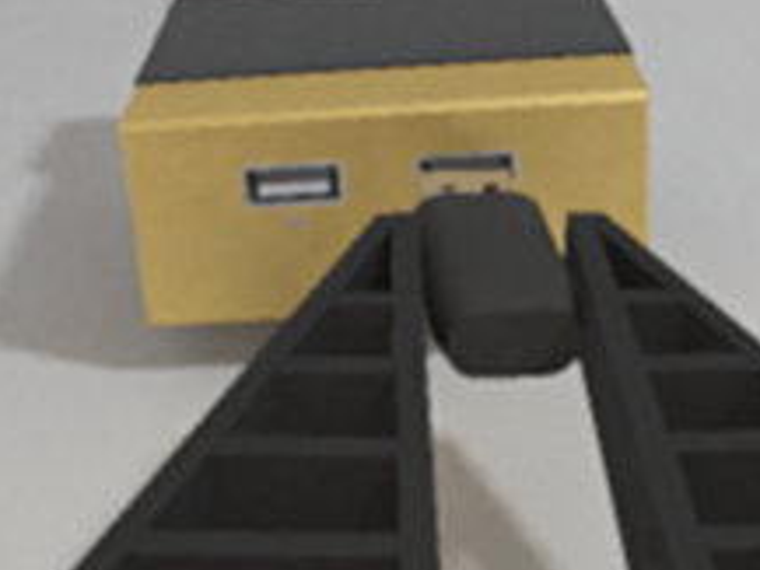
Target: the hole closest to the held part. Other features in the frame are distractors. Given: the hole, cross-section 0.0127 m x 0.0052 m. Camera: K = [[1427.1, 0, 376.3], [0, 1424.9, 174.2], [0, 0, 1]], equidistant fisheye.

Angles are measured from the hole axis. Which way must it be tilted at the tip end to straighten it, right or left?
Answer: right
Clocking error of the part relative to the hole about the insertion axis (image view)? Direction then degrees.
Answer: CW 4 deg
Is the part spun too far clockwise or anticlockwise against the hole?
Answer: clockwise
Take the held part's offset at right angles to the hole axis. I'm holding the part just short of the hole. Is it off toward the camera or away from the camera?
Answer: It's off toward the camera.
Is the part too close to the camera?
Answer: Yes.
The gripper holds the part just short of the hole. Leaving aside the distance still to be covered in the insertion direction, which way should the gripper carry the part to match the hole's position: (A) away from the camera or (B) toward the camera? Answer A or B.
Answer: A
